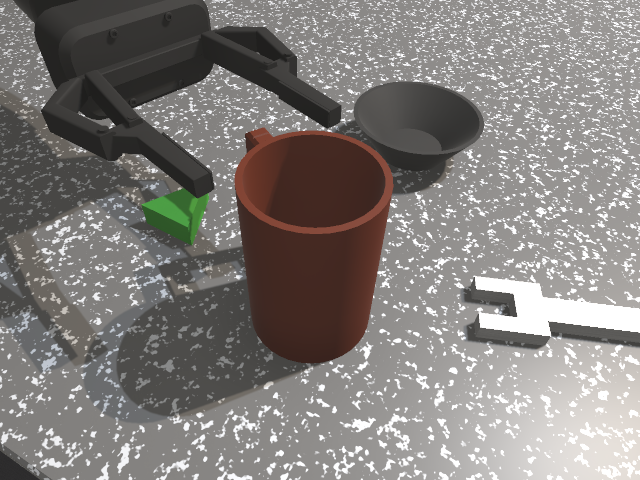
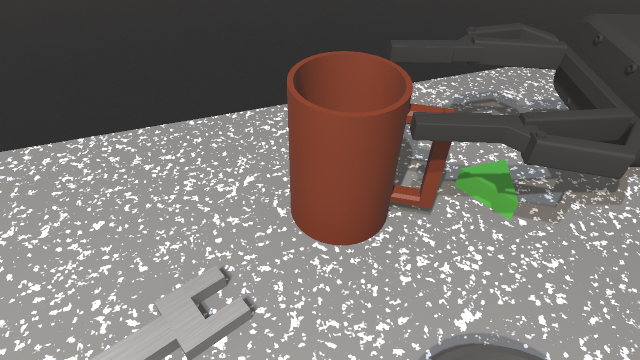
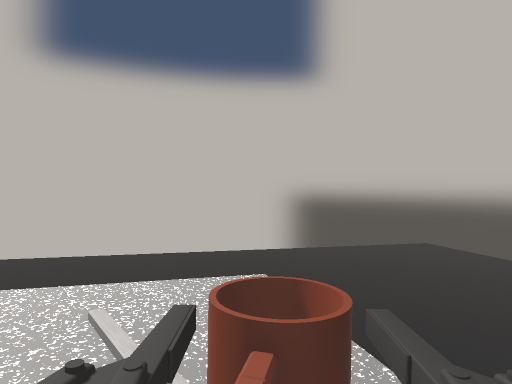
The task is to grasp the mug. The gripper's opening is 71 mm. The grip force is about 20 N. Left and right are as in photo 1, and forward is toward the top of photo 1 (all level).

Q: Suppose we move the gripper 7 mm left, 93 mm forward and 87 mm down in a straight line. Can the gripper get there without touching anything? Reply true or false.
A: false
